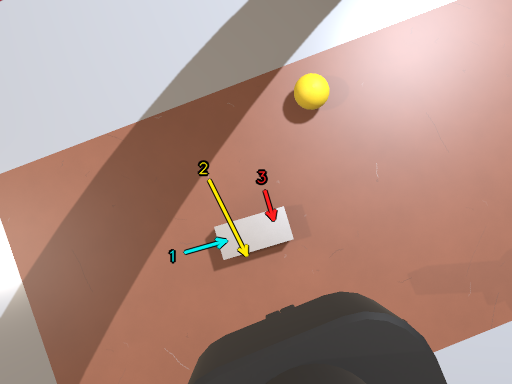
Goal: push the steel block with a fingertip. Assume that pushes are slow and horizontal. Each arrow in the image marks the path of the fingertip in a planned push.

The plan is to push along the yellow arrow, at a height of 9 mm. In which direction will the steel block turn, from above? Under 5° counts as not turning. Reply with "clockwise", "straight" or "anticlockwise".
anticlockwise
